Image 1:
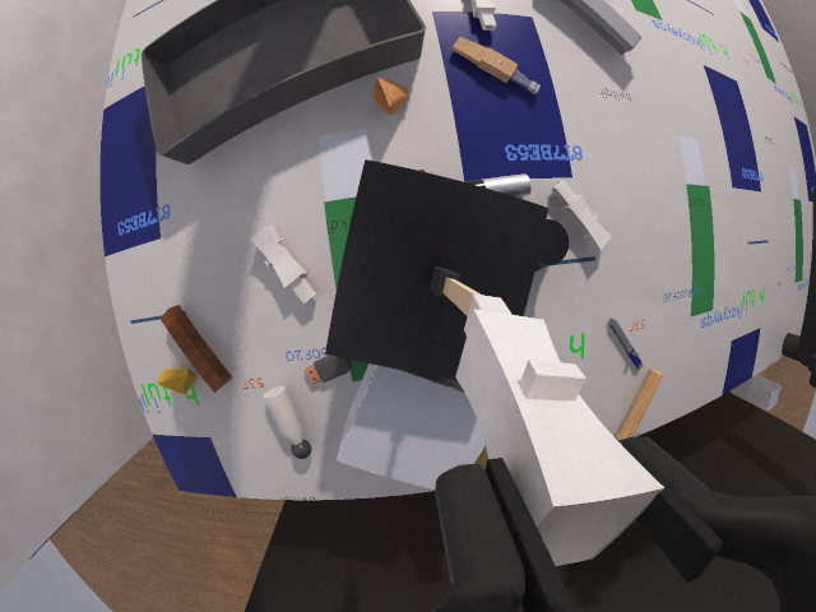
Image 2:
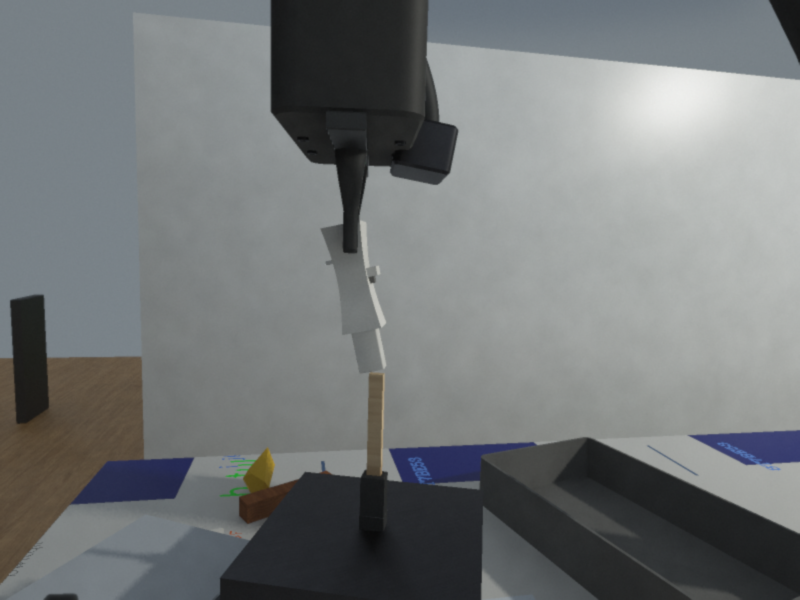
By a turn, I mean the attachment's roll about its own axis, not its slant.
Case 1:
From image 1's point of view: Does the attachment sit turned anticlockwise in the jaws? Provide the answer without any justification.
no
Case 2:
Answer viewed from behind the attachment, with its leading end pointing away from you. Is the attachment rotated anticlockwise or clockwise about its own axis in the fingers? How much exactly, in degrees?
8° clockwise
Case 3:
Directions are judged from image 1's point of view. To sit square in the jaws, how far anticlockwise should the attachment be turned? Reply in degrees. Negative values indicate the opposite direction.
8
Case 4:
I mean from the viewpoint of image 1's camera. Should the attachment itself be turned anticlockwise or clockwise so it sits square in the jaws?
anticlockwise
